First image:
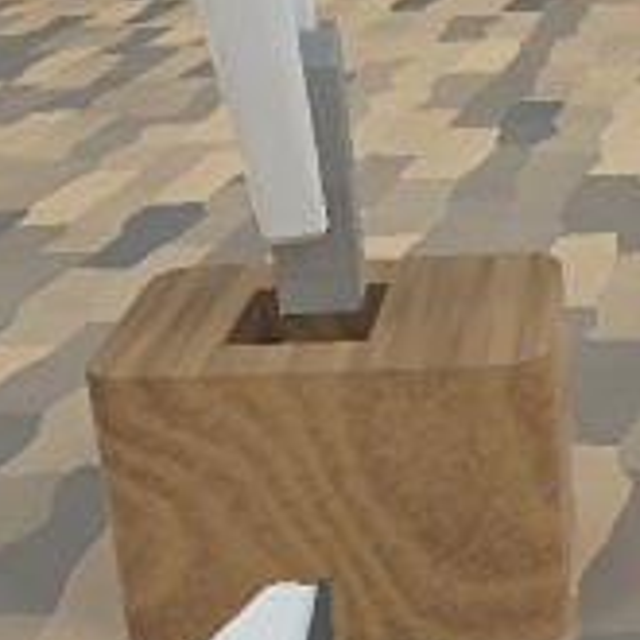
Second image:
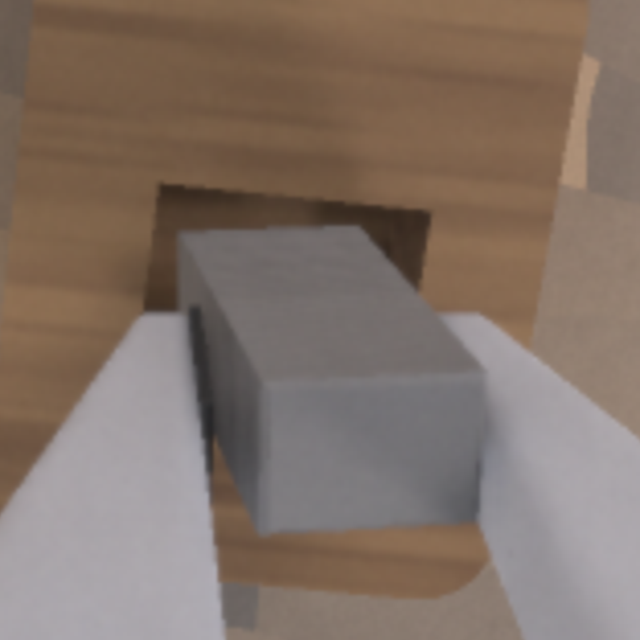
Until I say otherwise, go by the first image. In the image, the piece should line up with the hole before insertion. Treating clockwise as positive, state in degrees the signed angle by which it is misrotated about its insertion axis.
-6.2°

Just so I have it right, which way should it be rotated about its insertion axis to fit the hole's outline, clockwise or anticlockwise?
Clockwise

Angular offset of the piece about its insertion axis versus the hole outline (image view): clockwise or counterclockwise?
counterclockwise

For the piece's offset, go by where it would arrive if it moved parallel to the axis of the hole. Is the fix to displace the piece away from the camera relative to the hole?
No

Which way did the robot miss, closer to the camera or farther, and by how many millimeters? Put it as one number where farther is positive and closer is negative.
+1 mm

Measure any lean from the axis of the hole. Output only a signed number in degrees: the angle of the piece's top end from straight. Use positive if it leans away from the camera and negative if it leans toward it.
-6.1

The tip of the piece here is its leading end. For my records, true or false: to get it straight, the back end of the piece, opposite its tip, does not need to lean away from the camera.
False

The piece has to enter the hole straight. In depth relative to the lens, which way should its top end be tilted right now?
Away from the lens

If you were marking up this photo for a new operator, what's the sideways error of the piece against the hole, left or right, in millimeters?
Right, 2 mm
